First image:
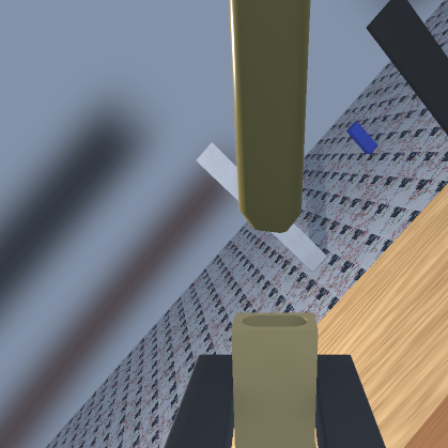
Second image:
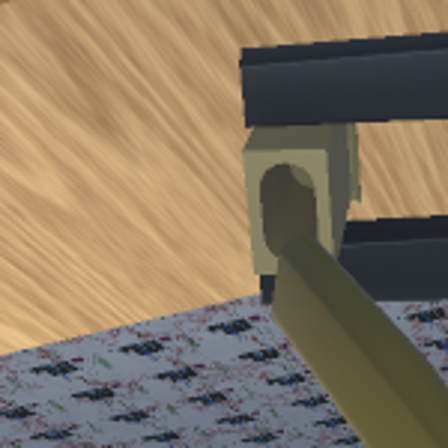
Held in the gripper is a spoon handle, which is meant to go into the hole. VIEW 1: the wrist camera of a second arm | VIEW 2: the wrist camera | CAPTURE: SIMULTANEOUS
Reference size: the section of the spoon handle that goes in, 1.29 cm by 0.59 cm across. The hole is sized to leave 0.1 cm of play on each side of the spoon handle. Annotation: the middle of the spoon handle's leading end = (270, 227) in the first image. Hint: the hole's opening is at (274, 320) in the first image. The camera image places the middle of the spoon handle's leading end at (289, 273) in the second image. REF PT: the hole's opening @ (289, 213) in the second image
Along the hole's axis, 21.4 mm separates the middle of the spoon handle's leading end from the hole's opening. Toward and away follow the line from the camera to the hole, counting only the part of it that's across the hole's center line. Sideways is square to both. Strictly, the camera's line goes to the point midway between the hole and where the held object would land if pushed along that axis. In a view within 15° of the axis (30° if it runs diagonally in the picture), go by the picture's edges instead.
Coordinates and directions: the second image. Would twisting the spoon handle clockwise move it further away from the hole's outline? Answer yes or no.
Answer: Yes

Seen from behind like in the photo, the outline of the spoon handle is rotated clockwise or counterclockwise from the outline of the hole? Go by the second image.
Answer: clockwise

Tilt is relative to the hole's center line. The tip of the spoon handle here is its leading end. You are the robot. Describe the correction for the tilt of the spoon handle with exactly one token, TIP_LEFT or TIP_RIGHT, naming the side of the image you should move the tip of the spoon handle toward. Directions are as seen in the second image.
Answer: TIP_RIGHT

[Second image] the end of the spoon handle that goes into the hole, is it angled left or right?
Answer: left
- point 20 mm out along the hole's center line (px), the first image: (274, 232)
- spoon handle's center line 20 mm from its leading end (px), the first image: (269, 129)
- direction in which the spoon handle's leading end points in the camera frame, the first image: [0.00, 0.76, 0.65]
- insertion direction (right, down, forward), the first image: [0.00, 0.94, 0.33]
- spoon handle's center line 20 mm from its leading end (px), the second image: (335, 328)
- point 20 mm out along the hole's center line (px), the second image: (272, 262)
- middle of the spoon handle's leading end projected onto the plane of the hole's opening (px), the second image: (306, 219)
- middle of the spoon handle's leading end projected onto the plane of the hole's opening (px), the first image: (270, 324)
